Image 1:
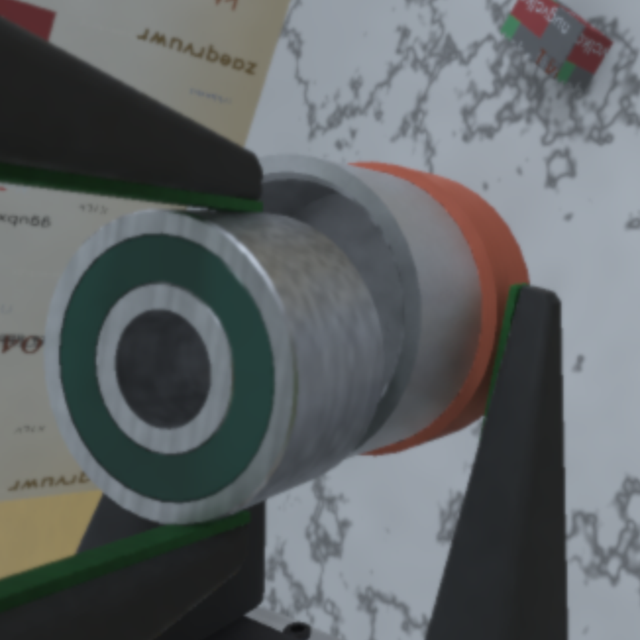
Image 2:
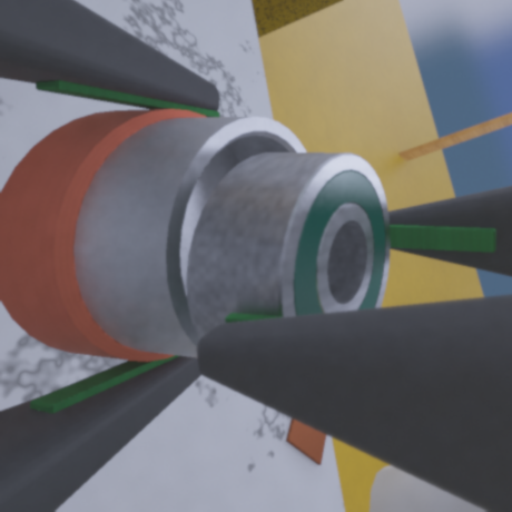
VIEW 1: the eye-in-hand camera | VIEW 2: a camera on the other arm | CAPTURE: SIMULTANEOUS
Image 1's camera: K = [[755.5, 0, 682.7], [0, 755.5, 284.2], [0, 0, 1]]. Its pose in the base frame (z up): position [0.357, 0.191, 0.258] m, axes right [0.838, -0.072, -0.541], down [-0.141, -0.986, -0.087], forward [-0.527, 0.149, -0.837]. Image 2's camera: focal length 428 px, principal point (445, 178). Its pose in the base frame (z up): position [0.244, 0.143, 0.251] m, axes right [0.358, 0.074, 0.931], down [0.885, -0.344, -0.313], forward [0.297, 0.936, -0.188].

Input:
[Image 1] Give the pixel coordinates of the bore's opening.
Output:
(281, 312)
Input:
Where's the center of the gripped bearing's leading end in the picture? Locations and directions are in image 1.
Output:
(264, 350)
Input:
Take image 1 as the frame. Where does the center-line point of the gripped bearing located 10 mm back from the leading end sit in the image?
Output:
(191, 364)
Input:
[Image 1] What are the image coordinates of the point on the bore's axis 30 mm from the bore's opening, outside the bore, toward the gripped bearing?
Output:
(22, 324)
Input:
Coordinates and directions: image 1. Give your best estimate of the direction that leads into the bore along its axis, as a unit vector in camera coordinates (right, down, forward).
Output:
[0.25, 0.00, 0.97]
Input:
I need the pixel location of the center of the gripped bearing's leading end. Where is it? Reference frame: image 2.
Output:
(273, 255)
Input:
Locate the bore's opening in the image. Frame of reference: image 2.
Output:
(264, 234)
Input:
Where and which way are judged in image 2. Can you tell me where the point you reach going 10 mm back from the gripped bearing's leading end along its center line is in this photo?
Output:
(328, 259)
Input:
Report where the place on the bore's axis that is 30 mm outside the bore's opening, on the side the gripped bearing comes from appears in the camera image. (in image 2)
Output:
(434, 243)
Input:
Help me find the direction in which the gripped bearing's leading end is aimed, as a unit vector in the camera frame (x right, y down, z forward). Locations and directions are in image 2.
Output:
[-0.96, -0.02, 0.26]
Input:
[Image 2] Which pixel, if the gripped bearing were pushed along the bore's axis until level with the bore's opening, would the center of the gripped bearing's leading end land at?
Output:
(249, 253)
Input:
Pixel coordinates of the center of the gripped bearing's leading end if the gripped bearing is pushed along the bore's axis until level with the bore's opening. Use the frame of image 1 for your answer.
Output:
(291, 347)
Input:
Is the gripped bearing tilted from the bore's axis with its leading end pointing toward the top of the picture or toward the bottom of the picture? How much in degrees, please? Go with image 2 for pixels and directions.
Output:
Up, 1 degree
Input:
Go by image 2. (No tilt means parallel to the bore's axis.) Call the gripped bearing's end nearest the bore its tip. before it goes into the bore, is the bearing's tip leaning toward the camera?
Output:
no
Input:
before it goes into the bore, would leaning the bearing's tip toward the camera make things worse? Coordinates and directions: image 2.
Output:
no
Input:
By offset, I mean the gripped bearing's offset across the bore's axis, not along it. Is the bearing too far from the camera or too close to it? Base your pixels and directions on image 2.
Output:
Too close to the camera, by 3 mm.
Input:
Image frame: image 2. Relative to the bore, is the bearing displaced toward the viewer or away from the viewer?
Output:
Toward the viewer
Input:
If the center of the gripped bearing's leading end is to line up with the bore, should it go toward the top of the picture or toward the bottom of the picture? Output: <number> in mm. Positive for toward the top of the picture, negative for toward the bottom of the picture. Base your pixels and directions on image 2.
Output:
3
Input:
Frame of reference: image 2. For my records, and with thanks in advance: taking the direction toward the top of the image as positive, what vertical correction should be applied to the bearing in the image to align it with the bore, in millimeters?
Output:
+3 mm
